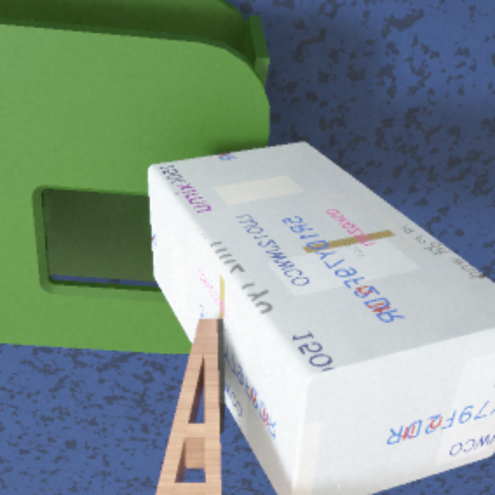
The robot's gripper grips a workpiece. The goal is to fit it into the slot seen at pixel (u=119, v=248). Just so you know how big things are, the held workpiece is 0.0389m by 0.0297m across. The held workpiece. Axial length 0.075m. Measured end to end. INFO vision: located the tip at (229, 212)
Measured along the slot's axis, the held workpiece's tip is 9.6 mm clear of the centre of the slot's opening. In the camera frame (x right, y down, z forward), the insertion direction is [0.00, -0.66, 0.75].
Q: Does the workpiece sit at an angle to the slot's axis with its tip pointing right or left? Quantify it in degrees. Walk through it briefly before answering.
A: Tip at (229, 212)
50 mm back along its center line: (332, 330)
If it were straight, that would be at (239, 358)
The difference has a component of 90.0 px right
At about 5.51 px/mm, that's 90.0 / 5.51 = 16.3 mm
Its tail end leans asin(16.3 / 50) = 19° that way, so its tip points left
=> left, 19°
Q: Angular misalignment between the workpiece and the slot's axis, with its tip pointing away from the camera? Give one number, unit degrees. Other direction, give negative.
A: +7
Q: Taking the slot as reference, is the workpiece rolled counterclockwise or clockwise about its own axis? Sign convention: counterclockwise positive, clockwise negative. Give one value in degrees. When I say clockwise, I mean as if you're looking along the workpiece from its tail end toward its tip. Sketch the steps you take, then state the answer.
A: Across its tip, its midline runs from (152, 225) to (301, 199)
Matched to the slot, that would run from (152, 219) to (300, 205)
So it's rolled about 5° counterclockwise
=> +5
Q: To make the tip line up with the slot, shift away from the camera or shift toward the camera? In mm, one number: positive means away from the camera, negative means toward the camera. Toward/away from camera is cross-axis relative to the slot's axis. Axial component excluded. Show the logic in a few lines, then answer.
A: Tip at (229, 212), slot at (119, 248)
Gap along the axis ≈ 9.6 mm
Pushed straight in, it lands at (228, 191)
Its miss has a component of 63.7 px toward the camera
Scale that way ≈ 3.32 px/mm
Offset = 63.7 / 3.32 = 19.2 mm
=> +19.2
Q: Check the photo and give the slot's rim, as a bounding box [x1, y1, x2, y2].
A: [39, 191, 199, 298]
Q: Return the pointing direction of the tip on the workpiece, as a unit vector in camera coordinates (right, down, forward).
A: [-0.33, -0.56, 0.76]
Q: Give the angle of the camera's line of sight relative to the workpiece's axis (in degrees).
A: 34°
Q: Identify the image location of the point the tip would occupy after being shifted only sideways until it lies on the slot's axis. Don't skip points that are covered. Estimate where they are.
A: (115, 269)
